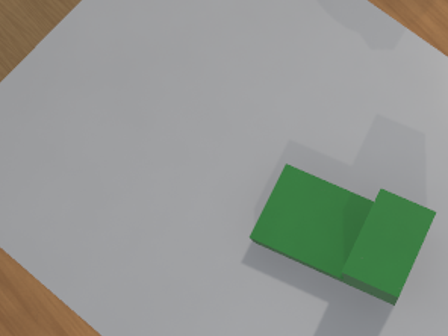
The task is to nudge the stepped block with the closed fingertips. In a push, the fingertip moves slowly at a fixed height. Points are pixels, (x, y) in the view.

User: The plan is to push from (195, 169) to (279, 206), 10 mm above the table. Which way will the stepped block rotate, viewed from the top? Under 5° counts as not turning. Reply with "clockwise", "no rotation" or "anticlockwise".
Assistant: no rotation
